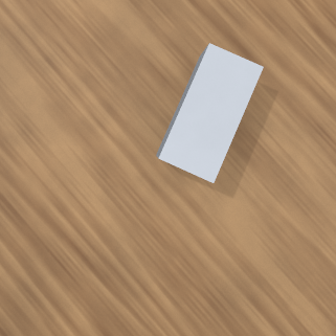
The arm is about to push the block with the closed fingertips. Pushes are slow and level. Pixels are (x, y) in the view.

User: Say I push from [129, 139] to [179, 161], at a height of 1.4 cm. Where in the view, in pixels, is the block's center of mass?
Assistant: [206, 114]

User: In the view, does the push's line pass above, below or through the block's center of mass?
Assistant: Below it

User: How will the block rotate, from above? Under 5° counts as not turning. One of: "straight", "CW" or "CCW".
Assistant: CCW
